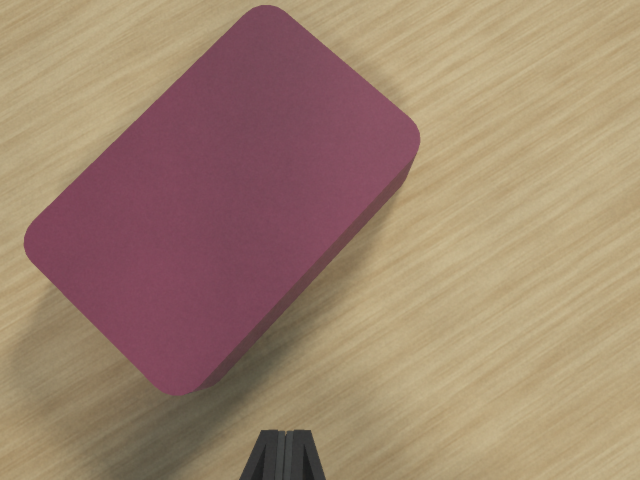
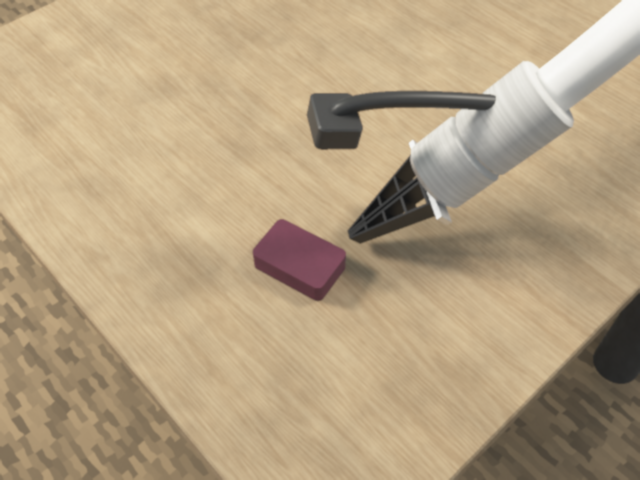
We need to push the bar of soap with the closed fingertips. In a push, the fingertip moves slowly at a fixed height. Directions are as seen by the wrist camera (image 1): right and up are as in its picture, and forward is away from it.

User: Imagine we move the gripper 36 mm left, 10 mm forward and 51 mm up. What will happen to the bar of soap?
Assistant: It slides, and turns clockwise by about 40° (seen from above).

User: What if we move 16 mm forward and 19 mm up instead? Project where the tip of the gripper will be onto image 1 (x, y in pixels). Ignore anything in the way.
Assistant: (291, 355)

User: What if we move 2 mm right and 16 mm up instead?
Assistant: (296, 379)

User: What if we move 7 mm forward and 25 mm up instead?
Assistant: (289, 336)
